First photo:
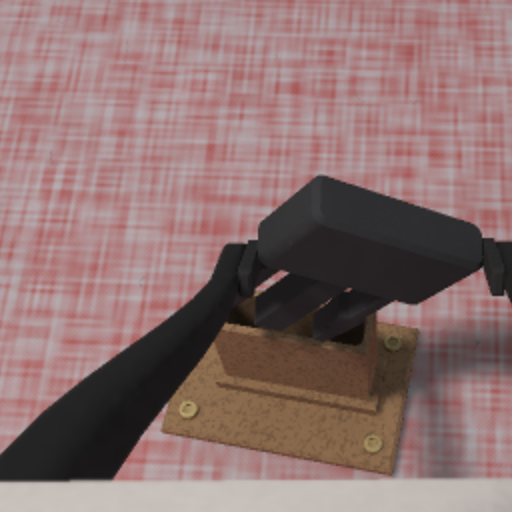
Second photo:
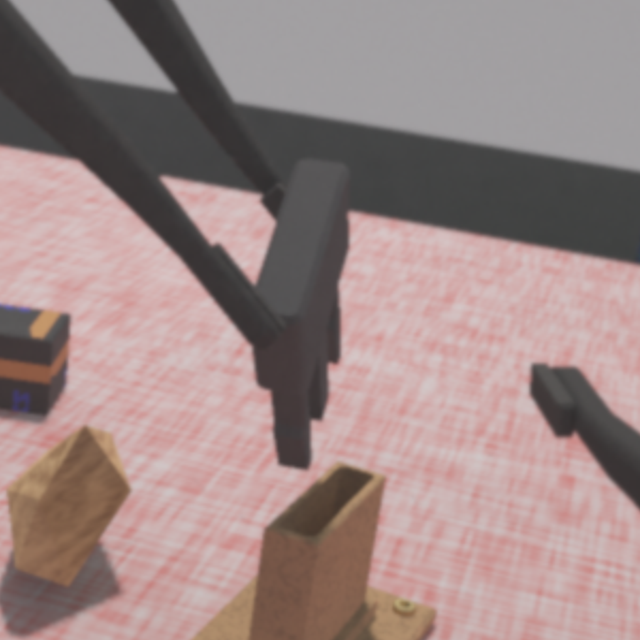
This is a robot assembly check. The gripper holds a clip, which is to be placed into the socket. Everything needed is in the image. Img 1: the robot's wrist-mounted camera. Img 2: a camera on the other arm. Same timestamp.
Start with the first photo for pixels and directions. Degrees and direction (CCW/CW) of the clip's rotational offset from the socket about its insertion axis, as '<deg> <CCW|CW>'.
11 CCW

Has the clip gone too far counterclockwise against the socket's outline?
Yes

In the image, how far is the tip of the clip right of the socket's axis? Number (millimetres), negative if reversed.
-4.9

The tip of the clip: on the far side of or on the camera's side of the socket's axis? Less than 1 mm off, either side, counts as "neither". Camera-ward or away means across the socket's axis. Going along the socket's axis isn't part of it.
camera's side

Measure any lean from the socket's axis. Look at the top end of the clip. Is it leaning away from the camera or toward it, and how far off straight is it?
Toward the camera, 10 degrees

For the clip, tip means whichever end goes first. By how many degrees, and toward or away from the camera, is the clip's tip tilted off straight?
10 degrees, away from the camera.
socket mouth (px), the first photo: (292, 318)
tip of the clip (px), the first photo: (267, 314)
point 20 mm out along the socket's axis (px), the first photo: (285, 275)
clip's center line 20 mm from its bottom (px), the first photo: (319, 279)
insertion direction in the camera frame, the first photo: [0.02, 0.45, 0.89]
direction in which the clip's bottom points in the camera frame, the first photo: [-0.54, 0.35, 0.76]
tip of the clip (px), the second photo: (310, 407)
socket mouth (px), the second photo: (328, 499)
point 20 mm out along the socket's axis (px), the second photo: (343, 398)
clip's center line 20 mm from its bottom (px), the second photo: (306, 340)
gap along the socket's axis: 15.5 mm
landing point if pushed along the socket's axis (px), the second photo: (299, 484)
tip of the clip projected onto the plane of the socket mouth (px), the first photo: (274, 345)
